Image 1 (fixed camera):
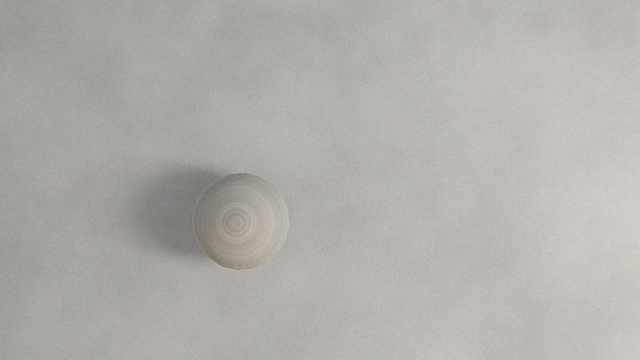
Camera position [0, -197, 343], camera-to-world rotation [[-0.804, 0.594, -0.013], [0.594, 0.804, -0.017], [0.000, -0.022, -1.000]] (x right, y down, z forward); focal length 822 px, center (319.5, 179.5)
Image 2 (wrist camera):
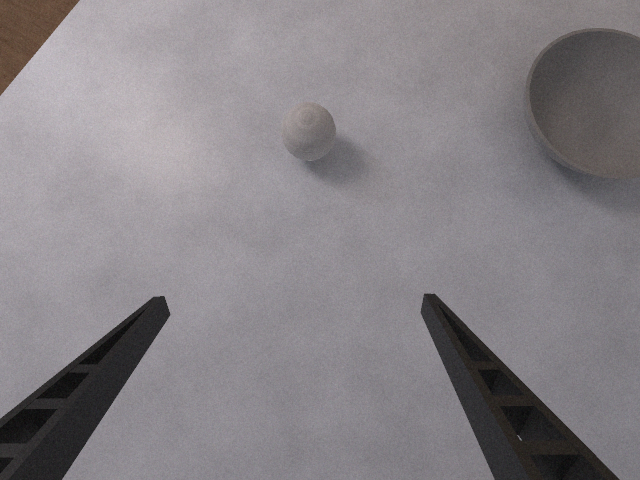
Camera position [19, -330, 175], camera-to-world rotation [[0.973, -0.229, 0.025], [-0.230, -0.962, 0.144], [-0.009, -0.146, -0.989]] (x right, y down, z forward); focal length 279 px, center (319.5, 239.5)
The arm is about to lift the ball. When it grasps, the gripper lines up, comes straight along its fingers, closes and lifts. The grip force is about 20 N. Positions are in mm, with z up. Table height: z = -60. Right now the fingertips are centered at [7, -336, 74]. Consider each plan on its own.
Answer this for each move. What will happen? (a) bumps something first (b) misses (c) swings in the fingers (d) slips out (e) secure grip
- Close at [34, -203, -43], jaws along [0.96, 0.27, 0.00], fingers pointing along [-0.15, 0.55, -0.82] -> e
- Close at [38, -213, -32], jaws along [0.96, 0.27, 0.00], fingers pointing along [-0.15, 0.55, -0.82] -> e
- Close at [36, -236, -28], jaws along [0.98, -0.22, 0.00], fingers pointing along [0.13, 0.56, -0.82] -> b
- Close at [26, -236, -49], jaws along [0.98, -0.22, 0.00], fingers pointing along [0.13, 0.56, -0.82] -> b
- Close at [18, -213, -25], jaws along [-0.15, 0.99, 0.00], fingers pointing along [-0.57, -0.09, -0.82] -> d
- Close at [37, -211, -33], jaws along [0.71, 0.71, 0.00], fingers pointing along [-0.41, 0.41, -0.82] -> e
